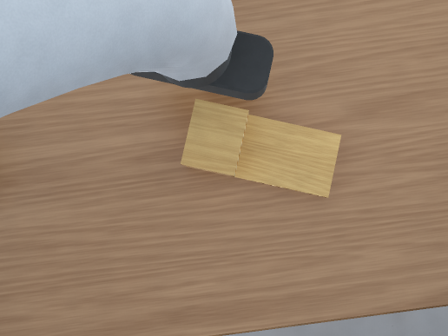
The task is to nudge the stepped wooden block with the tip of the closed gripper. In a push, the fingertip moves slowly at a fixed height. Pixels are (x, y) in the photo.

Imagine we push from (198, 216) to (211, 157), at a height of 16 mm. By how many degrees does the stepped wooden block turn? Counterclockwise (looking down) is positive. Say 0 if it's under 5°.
-11
